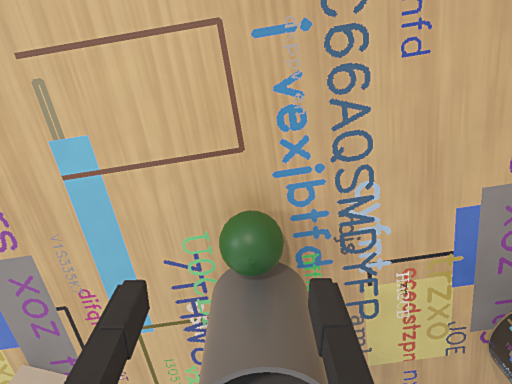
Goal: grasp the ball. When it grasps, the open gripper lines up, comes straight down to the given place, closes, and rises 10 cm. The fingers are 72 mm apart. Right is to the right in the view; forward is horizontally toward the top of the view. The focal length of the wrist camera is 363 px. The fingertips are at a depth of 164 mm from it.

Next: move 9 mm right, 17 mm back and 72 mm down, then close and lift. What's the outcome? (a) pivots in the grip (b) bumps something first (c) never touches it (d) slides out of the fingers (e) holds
e
